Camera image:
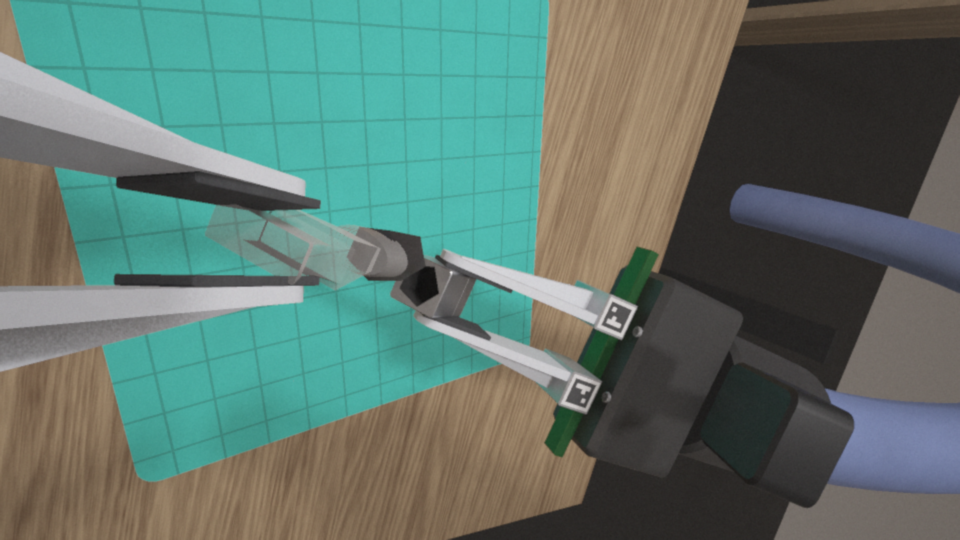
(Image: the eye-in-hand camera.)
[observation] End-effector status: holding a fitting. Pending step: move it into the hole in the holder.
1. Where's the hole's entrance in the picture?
(419, 284)

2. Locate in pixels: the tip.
(405, 255)

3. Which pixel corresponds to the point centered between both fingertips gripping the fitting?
(286, 243)

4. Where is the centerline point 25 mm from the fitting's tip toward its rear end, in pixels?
(367, 251)

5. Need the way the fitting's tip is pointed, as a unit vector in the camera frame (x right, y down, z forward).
[0.30, 0.02, 0.95]

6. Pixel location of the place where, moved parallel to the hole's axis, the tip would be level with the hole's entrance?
(441, 264)

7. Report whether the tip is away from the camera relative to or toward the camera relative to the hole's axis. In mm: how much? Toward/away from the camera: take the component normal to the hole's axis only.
7.8 mm toward

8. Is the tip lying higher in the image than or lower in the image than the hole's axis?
higher

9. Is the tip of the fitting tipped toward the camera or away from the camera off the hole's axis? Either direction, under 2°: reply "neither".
neither

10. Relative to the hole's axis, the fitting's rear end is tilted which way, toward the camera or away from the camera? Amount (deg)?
1° toward
